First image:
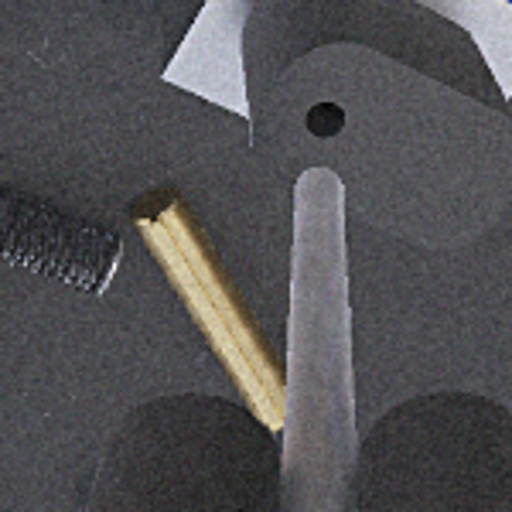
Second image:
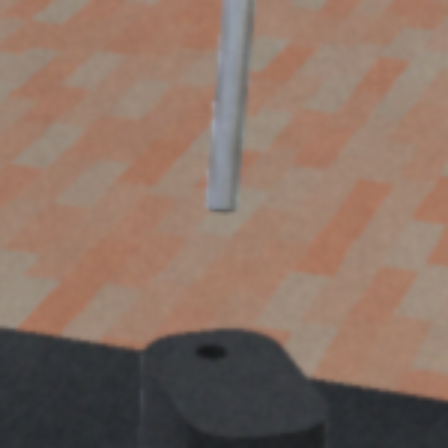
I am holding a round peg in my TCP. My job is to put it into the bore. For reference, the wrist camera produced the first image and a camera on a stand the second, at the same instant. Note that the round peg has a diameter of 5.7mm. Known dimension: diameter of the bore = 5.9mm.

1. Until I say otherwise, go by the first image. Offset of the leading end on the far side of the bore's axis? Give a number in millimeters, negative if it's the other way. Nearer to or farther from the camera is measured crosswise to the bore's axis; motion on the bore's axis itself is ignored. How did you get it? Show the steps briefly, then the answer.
The first image: leading end at (319, 186), bore at (325, 120)
The second image: leading end at (221, 210), bore at (212, 352)
Let g be the gap along the axis, d the offset away from the first image's camera, and s the offset to the right in the first image
s ≈ -2.7 mm
In the first image it looks 7.7 mm out along the axis: 0.5 g + 0.87 d + 0.01 s = 7.7
In the second image it looks 25.1 mm out along the axis: 0.9 g - 0.38 d - 0.21 s = 25.1
Solving: g = 25.0 mm, d = -5.5 mm
Answer: -5.5
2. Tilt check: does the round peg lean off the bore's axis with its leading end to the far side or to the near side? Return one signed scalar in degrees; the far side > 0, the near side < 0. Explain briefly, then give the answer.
If it were straight, the round peg would be seen about 33° from end-on
It's seen about 22° from end-on
Its rear end leans 33 - 22 = 11° to the near side, so its leading end points to the far side
Answer: +11
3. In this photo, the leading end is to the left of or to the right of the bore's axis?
Left
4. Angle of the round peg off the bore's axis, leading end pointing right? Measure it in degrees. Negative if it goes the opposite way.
+4
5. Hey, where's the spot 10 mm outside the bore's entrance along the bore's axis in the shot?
(333, 155)
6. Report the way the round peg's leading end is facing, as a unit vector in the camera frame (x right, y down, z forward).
[-0.02, -0.24, 0.97]
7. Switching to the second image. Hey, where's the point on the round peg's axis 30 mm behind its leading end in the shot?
(235, 43)
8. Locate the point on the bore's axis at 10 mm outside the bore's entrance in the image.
(215, 301)
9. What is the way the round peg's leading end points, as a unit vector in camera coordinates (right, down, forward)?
[-0.10, 0.99, 0.12]
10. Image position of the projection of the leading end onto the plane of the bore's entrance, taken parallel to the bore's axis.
(214, 337)
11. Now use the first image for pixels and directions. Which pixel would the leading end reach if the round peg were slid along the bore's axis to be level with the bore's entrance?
(299, 91)
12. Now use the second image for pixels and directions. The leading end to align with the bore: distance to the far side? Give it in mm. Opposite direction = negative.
-6.1
